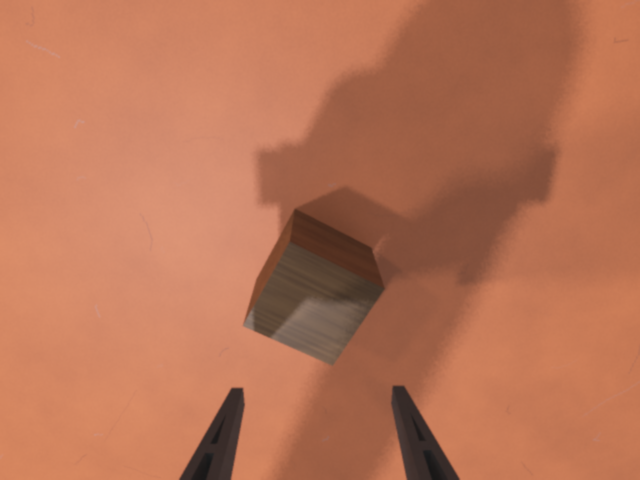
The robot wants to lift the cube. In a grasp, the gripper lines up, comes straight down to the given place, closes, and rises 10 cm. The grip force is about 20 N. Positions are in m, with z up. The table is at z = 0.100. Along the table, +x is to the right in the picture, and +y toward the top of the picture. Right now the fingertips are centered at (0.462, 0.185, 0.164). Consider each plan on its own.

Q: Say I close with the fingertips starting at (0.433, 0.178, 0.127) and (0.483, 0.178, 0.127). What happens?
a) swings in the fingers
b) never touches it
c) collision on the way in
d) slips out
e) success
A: d

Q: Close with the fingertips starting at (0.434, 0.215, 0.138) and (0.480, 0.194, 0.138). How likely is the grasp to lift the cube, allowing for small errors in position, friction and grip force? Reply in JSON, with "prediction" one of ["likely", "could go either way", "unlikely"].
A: {"prediction": "could go either way"}
